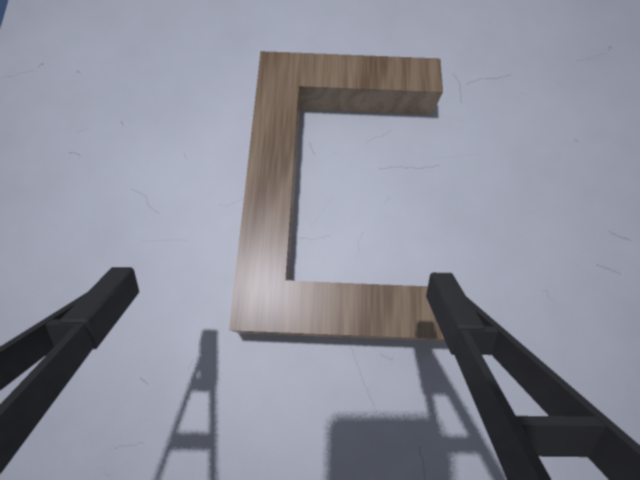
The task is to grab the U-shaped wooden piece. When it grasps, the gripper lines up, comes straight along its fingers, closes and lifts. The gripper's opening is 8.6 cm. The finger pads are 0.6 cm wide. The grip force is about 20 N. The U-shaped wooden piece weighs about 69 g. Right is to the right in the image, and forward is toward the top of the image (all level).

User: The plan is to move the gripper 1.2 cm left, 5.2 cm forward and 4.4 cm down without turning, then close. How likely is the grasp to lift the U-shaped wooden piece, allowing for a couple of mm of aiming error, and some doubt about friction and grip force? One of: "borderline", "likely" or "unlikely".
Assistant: likely

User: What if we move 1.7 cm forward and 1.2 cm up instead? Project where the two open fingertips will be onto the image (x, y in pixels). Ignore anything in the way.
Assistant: [127, 212] and [434, 217]

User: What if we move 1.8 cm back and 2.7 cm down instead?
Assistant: [165, 344] and [409, 348]

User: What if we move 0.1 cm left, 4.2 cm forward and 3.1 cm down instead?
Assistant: [185, 195] and [393, 199]
